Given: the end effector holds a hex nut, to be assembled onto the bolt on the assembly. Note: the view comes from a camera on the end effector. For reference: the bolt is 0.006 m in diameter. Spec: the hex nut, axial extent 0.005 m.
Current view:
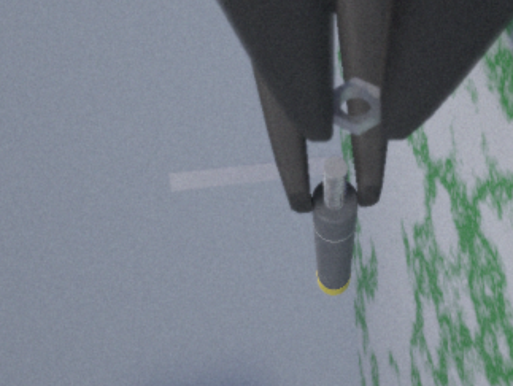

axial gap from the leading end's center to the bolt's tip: 21 mm
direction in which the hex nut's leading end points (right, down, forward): [0.01, 0.49, 0.87]
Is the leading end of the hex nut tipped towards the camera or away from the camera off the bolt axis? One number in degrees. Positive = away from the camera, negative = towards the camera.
2
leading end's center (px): (356, 111)
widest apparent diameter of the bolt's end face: 24 px
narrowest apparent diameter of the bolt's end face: 23 px
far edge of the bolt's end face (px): (336, 156)
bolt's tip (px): (335, 167)
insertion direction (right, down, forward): [-0.02, 0.52, 0.86]
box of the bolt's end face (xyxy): [323, 156, 347, 178]
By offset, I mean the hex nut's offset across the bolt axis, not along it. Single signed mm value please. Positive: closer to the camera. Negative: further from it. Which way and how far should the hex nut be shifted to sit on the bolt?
4
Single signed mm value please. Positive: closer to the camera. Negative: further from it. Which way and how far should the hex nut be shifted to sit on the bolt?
4
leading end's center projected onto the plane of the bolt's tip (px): (353, 152)
